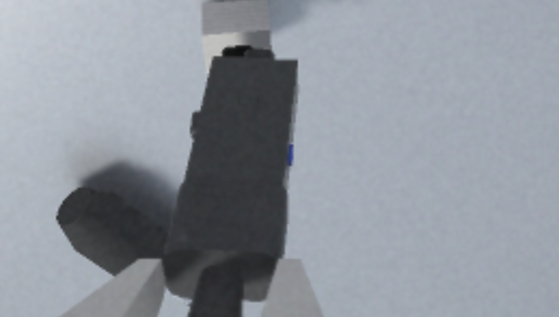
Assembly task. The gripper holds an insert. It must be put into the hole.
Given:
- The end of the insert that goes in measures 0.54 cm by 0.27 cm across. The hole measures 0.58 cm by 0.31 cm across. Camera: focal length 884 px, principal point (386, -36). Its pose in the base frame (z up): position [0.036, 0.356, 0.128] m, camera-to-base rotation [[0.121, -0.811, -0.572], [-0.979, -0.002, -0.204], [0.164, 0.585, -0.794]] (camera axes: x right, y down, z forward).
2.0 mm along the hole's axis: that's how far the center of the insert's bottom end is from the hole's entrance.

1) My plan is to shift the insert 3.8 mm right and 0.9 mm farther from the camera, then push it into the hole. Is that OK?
Not yet. That move goes the wrong way. Swing the insert's tail end 9° right, pivoting on its tip. Move the insert 3.8 mm left and 0.9 mm farther from the camera. Then push it straight in.

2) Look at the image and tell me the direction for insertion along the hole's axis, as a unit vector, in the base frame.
[0.00, 0.00, -1.00]

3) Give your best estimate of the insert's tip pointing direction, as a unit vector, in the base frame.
[0.02, -0.16, -0.99]

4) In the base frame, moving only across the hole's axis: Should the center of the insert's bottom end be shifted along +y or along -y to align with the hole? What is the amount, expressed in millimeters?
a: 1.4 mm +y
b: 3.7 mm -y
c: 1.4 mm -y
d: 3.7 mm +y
d

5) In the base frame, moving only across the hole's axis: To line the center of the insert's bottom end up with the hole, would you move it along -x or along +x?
-x

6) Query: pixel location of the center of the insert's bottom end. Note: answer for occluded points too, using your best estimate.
(259, 54)

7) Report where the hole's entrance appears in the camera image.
(238, 52)

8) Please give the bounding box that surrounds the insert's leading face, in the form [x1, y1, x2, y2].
[244, 48, 275, 60]

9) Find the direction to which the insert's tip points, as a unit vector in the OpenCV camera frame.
[0.00, -0.60, 0.80]

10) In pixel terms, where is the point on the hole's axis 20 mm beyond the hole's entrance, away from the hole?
(241, 135)

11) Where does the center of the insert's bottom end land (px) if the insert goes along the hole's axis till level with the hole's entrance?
(259, 46)

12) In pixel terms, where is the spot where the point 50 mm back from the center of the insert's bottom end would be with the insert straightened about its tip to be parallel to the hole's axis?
(279, 310)

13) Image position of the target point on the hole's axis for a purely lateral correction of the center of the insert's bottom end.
(238, 59)
